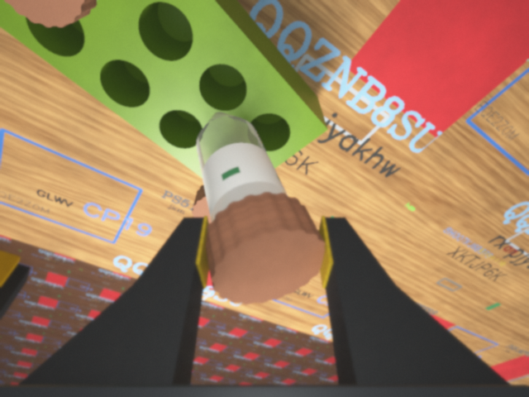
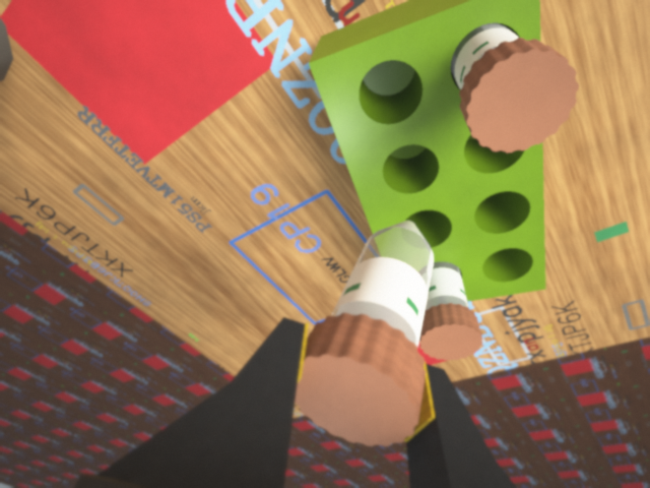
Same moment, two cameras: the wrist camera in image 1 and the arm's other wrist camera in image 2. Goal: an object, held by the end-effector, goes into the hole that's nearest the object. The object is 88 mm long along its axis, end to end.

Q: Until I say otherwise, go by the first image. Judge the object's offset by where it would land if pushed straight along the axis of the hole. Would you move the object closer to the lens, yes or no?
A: No
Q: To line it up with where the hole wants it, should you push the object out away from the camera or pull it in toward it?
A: Push out
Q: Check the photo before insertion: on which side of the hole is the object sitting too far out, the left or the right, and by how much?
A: The right, 2 mm
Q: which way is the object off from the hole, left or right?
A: right
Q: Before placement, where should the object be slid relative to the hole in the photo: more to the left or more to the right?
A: It should be slid more to the left.
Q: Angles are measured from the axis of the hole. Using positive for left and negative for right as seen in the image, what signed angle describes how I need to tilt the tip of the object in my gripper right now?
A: -15°
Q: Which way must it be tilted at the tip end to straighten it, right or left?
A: right
